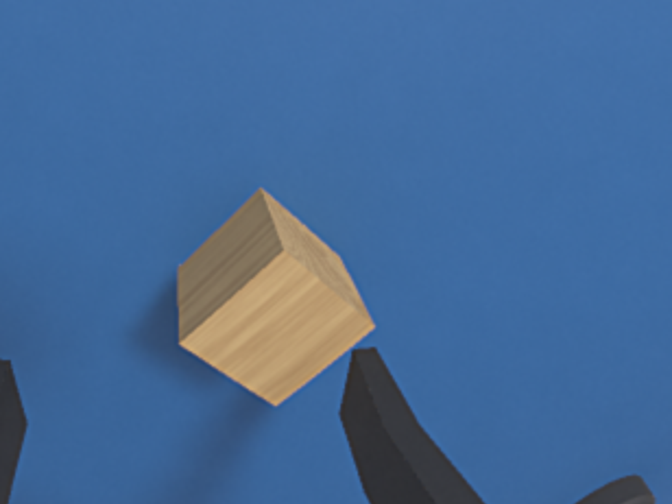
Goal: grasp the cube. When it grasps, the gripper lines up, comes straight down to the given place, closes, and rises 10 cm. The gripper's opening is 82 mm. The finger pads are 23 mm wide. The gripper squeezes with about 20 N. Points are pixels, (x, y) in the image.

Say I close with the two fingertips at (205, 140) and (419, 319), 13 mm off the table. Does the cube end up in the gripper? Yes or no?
Yes
